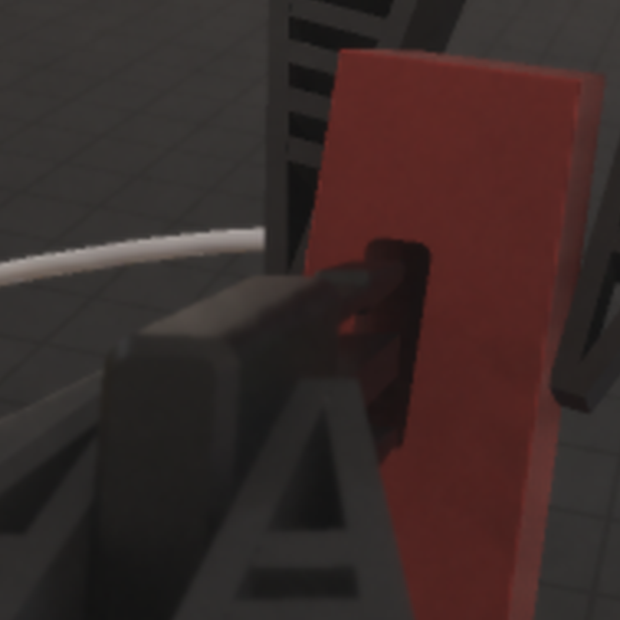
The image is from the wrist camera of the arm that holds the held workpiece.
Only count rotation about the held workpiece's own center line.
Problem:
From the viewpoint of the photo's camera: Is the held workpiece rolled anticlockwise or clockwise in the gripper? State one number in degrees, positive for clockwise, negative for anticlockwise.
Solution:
1.9

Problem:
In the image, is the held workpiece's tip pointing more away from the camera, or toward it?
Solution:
away

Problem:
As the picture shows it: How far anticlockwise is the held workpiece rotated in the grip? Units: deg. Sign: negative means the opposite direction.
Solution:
-1.9
